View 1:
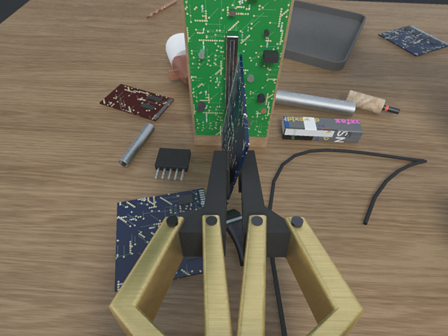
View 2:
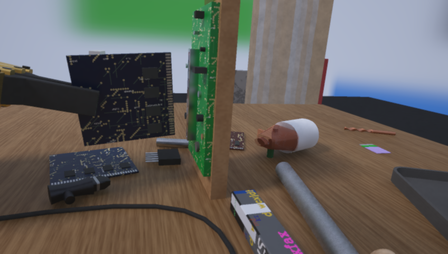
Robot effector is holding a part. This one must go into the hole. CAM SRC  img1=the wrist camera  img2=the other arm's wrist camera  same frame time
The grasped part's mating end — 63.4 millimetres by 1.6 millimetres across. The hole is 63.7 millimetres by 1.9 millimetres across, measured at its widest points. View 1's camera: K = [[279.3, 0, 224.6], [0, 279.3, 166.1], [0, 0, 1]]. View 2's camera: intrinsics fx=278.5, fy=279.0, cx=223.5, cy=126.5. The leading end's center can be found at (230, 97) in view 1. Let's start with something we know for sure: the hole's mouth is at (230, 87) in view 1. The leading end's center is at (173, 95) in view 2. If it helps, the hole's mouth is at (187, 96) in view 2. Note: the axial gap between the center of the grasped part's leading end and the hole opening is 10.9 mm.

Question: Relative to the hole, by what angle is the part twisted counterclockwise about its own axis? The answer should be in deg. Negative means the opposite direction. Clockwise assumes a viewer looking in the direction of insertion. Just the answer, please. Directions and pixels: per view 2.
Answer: -8.3
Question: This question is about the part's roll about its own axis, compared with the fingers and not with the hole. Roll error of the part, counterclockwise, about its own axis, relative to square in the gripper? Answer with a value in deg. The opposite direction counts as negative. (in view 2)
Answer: -10.9
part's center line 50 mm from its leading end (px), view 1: (232, 160)
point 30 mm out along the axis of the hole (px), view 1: (229, 117)
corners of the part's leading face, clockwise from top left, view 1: (238, 55), (241, 56), (224, 129), (221, 129)
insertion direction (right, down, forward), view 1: [0.03, -0.77, 0.64]
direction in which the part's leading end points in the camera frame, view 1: [-0.02, -0.83, 0.56]
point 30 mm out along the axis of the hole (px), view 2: (146, 95)
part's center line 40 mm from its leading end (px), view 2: (115, 100)
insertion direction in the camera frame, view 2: [0.95, -0.02, 0.30]
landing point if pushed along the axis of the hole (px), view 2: (187, 96)
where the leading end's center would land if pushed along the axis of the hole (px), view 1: (230, 87)
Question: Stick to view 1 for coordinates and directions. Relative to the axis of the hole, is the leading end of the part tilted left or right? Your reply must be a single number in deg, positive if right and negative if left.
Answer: -2.4
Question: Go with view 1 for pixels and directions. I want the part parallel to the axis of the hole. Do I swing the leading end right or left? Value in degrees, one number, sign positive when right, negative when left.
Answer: 2.4
